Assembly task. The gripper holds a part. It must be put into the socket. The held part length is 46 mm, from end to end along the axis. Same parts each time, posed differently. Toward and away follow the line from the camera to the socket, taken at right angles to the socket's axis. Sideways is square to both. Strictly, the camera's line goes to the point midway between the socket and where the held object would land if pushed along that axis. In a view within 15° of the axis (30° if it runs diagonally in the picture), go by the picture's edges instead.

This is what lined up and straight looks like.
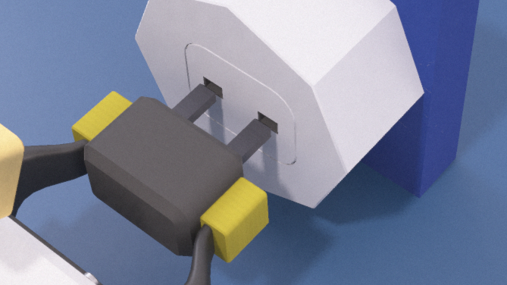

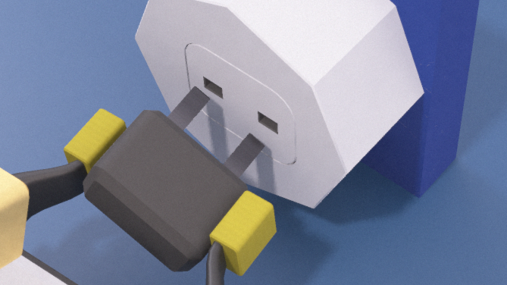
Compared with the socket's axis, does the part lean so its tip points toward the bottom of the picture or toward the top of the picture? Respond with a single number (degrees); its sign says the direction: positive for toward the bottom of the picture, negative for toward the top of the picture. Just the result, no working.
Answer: -5.7

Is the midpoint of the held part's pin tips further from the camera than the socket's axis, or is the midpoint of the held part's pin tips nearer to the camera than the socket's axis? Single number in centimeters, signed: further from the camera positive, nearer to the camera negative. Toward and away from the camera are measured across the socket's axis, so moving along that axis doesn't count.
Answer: 0.38

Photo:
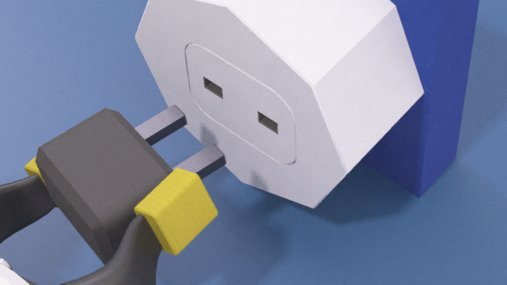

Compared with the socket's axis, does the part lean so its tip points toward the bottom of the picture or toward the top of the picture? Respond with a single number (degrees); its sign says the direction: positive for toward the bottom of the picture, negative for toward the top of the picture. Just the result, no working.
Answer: 11.3

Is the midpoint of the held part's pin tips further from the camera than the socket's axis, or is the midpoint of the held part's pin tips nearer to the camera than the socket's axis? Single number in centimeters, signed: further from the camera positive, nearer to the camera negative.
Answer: 0.45

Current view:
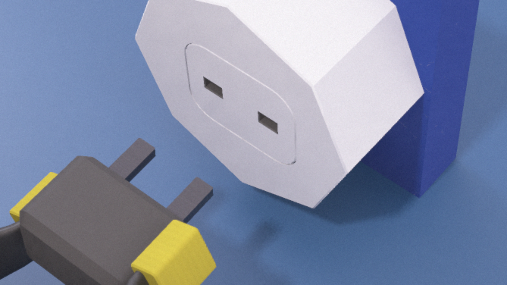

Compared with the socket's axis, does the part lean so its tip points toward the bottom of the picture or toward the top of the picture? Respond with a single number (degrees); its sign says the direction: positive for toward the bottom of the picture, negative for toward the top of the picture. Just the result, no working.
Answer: -2.0

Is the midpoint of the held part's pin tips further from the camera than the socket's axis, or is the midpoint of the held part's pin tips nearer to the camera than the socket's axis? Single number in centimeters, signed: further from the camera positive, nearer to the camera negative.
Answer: 0.01

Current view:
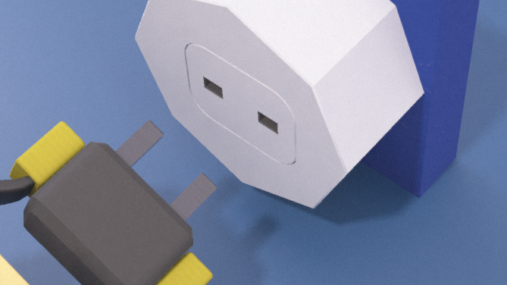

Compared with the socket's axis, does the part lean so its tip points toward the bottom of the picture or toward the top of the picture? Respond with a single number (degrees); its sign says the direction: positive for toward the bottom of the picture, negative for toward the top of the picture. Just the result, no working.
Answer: -1.1

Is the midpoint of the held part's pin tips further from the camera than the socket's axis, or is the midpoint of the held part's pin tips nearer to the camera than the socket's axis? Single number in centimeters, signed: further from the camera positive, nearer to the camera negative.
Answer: -0.18

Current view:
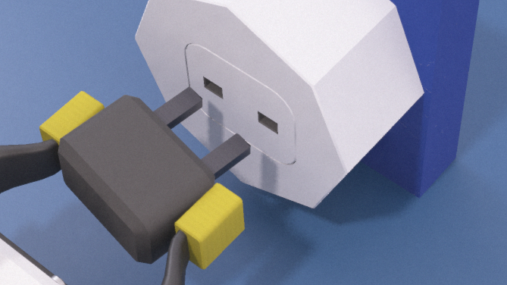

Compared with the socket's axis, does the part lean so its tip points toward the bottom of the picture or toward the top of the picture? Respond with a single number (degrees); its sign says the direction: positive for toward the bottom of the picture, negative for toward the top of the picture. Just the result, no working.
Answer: 7.1

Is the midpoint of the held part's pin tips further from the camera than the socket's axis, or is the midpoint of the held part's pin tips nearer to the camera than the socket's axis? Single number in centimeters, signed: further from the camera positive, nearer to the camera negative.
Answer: -0.19

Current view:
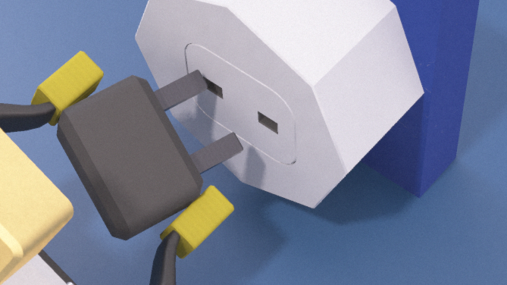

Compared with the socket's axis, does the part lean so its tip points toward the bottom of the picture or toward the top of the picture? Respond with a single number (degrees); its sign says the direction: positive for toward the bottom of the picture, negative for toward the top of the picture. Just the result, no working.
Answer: 14.9

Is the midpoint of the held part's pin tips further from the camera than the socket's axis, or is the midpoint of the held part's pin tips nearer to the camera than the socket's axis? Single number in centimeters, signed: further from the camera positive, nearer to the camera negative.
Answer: 0.18

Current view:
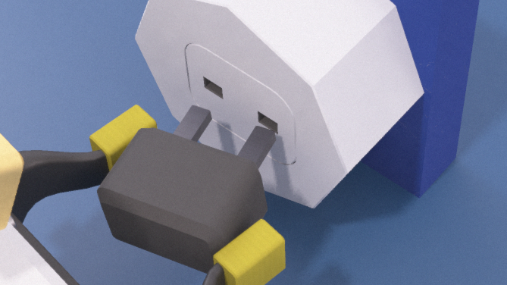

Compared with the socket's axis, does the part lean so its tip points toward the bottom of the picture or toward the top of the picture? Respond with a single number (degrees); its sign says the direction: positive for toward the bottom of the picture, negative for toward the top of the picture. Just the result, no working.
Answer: -11.8

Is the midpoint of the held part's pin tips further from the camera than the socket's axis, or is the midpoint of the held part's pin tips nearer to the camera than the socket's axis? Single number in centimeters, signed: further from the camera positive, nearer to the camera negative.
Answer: -0.15
